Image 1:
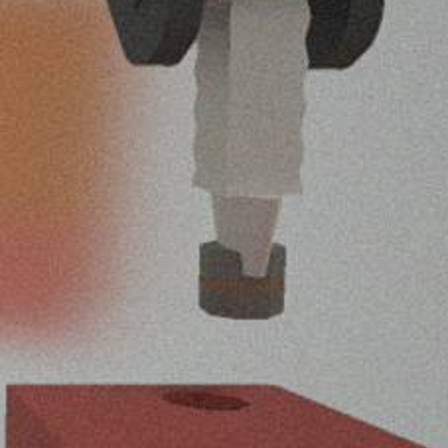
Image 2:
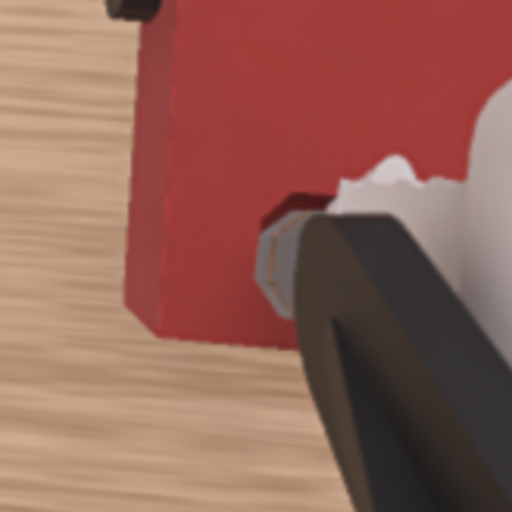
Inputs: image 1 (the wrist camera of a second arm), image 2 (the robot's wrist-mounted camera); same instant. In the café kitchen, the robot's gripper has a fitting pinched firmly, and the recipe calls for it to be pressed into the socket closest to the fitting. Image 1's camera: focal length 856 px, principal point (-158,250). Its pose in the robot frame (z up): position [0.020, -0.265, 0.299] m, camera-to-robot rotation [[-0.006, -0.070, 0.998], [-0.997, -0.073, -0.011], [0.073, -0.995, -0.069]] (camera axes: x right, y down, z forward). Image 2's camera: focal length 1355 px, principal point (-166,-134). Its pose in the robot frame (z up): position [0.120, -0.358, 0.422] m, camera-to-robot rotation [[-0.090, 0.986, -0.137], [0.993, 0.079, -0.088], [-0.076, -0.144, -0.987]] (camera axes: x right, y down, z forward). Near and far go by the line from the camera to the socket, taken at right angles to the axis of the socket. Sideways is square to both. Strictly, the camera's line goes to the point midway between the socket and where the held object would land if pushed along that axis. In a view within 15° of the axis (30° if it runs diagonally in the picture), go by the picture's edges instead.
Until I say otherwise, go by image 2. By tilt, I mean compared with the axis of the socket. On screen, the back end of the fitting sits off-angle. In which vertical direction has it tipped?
Up

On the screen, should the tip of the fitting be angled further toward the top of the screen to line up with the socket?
Yes

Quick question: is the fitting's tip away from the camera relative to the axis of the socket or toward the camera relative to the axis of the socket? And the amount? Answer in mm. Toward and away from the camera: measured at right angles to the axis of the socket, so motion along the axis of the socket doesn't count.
Toward, 4.3 mm

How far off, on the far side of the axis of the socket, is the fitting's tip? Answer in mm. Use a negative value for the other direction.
-4.3

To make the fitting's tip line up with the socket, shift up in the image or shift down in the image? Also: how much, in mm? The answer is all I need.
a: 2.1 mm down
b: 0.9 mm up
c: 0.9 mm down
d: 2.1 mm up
d

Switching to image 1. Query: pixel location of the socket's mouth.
(204,400)

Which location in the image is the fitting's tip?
(240,310)

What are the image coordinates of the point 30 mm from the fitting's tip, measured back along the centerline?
(246,88)

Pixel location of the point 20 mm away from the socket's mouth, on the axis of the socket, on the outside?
(208,254)

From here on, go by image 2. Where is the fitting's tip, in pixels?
(305,267)

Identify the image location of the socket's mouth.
(312,247)

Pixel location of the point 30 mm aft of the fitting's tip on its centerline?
(467,290)

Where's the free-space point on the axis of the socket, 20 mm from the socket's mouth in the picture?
(388,281)

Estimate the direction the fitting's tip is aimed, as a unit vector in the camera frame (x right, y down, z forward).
[-0.06, 0.23, 0.97]

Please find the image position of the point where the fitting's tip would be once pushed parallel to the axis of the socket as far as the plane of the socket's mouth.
(265,247)

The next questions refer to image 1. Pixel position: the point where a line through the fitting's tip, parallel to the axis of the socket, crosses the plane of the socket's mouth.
(237,399)

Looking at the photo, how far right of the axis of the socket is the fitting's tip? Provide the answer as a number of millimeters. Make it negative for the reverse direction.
4.2

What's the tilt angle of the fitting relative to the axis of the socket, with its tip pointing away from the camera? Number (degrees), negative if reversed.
7.3

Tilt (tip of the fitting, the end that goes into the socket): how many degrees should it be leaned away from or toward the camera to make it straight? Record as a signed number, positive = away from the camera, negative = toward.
-7.3°

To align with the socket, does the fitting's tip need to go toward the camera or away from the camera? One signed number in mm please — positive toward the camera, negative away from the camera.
2.4

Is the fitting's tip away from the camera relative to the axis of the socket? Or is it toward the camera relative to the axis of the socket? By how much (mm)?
Away, 2.4 mm
